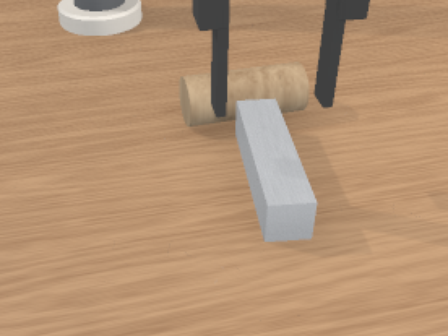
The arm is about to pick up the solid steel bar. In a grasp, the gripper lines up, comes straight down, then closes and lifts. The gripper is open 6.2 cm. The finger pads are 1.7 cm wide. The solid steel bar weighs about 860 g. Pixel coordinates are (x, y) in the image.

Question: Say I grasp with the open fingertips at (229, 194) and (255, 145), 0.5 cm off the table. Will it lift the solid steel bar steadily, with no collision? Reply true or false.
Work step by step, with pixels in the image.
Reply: Way in: a finger hits the solid steel bar at (267, 116).
Answer: false
